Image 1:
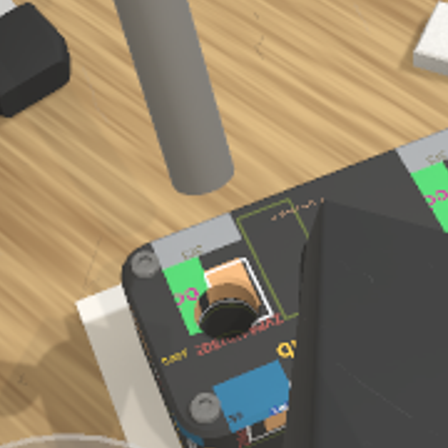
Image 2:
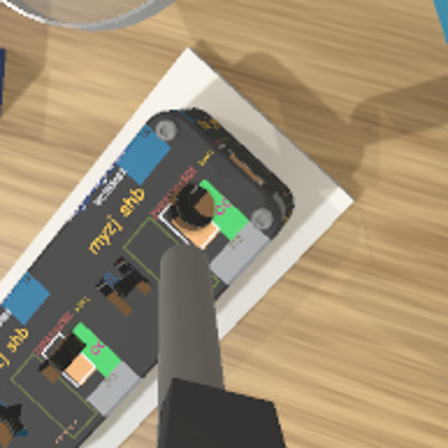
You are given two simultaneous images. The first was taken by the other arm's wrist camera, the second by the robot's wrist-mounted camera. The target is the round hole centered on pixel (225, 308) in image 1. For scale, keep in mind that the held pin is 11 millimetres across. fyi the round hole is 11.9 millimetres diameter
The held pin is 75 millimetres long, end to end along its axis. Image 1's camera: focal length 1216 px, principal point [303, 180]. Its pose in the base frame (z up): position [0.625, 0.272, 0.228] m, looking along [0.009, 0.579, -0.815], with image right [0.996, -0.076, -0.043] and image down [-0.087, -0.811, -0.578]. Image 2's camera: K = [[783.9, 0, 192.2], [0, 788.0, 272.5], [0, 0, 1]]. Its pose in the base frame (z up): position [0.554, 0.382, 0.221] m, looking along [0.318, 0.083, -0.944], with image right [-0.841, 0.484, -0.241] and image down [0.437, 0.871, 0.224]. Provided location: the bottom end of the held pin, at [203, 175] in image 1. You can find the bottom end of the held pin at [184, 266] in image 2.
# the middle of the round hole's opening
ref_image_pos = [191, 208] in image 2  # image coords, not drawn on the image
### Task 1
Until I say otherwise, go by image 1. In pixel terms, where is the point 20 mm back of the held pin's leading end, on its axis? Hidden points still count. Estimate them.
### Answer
[173, 76]
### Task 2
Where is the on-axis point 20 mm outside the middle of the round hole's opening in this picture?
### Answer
[214, 250]
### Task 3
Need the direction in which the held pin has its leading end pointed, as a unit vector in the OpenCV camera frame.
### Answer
[0.19, 0.79, 0.59]
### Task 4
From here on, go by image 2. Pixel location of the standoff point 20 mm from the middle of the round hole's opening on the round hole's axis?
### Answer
[170, 221]
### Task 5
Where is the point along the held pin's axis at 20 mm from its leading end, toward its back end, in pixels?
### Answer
[187, 309]
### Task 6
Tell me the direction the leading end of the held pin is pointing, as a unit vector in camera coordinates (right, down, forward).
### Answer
[-0.03, -0.43, 0.90]
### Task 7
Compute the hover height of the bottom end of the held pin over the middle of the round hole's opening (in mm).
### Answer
28.4 mm
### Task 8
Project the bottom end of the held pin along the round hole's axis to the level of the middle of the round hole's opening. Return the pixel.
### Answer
[213, 241]
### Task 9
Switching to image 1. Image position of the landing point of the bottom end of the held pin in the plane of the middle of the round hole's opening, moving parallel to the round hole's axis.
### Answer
[219, 262]
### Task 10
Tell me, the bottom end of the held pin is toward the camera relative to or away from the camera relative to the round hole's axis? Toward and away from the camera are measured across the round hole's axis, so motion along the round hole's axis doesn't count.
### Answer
Away
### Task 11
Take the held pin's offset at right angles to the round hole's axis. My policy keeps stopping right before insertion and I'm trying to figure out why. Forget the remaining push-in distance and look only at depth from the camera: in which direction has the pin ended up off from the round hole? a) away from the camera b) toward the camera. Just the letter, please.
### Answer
a
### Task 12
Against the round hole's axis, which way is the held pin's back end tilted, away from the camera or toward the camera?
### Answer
Away
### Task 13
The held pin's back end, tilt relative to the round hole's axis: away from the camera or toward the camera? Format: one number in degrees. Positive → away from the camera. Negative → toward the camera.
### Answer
19
